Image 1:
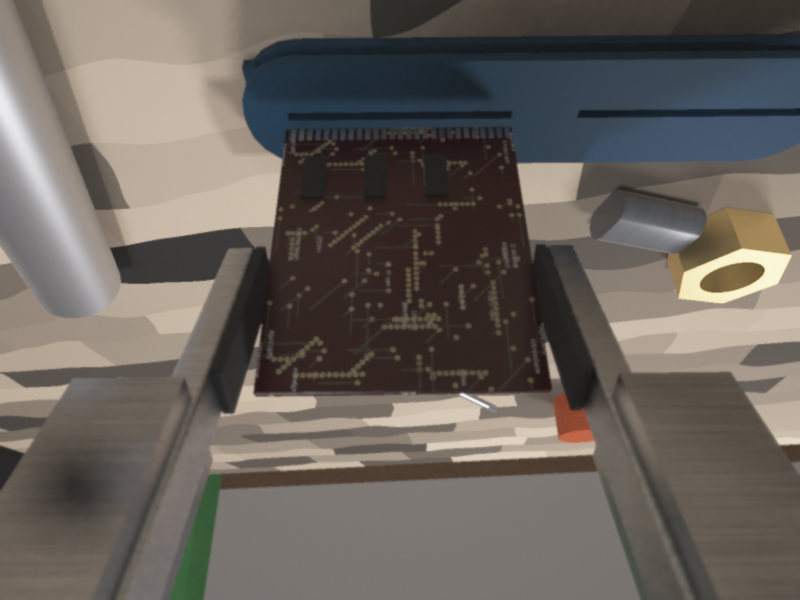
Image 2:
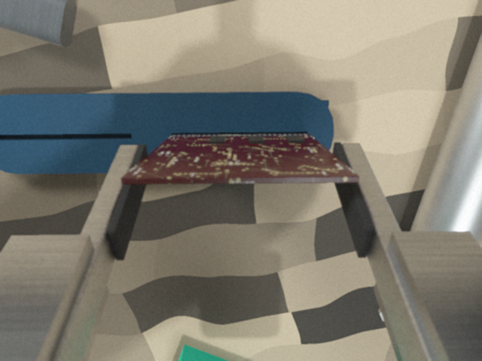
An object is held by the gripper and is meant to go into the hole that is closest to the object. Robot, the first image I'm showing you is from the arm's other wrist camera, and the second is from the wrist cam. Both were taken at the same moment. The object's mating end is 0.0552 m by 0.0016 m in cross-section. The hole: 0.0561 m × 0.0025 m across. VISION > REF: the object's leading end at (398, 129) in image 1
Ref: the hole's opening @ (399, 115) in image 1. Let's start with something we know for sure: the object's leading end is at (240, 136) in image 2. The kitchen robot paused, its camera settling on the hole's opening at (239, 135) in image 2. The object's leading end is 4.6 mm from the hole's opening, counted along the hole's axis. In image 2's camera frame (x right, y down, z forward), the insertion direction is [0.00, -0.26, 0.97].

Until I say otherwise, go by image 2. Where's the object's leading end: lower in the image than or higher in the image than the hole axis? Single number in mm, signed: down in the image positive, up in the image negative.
0

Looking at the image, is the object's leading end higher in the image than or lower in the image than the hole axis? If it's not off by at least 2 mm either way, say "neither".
neither

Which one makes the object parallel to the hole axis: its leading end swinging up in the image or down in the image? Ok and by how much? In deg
0°

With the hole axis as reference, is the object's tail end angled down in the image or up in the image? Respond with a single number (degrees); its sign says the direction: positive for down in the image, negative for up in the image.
0

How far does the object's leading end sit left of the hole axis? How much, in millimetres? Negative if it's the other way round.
0
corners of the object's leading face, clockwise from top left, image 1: (289, 128), (508, 125), (507, 130), (290, 133)
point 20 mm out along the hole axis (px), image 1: (400, 176)
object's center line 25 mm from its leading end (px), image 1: (400, 209)
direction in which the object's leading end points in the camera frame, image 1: [-0.01, -0.87, 0.50]
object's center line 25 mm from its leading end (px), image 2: (240, 147)
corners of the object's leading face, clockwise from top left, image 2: (173, 135), (307, 133), (307, 137), (173, 139)
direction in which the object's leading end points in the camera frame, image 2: [0.00, -0.26, 0.97]
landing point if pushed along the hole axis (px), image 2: (240, 134)
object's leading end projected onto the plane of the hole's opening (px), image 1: (398, 116)
